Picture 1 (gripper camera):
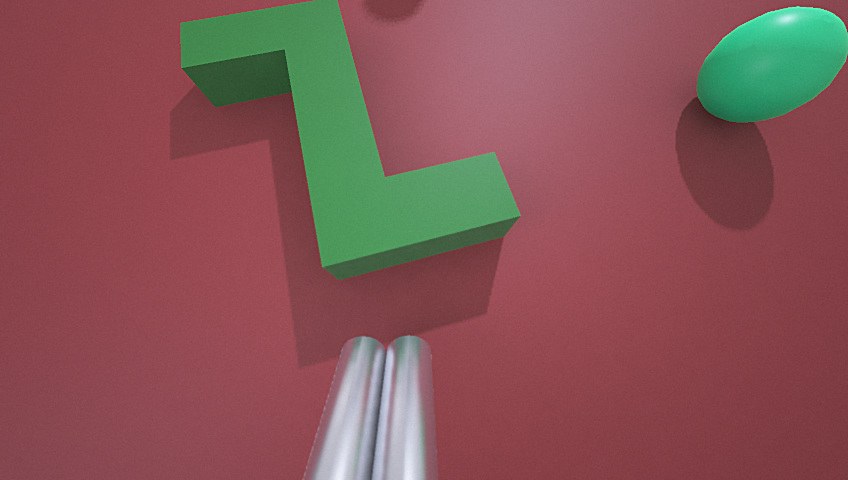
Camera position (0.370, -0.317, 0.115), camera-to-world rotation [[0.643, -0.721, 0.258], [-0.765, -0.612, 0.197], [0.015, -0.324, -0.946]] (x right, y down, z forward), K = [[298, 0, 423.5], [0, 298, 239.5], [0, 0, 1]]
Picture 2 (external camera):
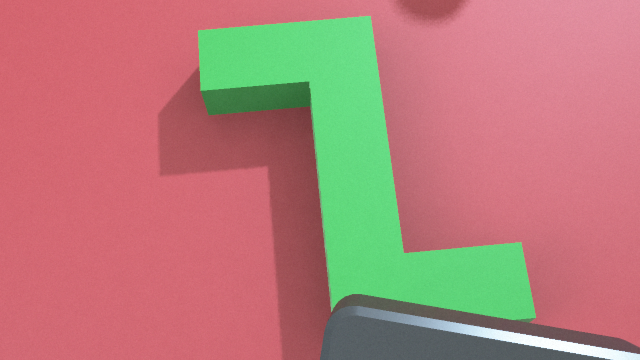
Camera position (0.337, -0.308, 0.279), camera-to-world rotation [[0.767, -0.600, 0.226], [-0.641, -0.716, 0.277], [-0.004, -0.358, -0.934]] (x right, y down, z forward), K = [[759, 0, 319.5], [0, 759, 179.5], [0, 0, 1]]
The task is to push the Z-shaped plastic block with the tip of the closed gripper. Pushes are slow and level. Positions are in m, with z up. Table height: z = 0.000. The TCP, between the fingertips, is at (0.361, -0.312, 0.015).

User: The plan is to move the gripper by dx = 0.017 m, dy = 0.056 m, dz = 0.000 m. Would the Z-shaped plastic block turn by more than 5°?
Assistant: Yes

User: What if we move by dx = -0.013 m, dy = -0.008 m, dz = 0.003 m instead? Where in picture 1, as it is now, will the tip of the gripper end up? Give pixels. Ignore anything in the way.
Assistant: (376, 410)

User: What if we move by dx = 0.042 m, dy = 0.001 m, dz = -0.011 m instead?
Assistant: (460, 261)
